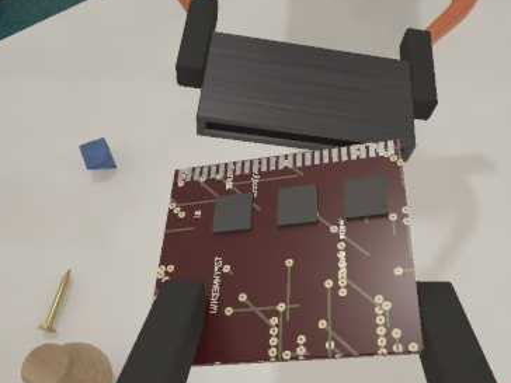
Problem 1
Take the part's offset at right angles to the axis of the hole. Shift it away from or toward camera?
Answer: Away
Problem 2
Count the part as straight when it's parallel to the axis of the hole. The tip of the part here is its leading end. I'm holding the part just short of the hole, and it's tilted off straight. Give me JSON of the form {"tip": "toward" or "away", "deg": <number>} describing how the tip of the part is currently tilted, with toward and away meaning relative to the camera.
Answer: {"tip": "away", "deg": 3}
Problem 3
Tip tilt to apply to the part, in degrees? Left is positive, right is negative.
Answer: -2°
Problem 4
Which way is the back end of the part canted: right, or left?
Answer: It's canted right.
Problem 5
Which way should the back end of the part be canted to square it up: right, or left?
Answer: It should be canted left.
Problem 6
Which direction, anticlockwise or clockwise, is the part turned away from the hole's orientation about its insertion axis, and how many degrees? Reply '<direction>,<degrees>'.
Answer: anticlockwise,22
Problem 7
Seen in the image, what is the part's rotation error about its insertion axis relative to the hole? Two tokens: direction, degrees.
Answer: anticlockwise 22
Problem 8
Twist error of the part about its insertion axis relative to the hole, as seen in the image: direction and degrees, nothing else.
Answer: counterclockwise 22°
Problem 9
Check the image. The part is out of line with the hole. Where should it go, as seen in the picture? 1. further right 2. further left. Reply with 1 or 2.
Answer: 1
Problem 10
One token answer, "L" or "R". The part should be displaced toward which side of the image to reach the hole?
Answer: R
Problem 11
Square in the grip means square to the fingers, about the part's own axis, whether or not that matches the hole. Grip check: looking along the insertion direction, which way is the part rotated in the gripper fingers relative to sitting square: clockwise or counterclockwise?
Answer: Counterclockwise
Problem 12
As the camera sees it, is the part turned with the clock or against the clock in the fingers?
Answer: against
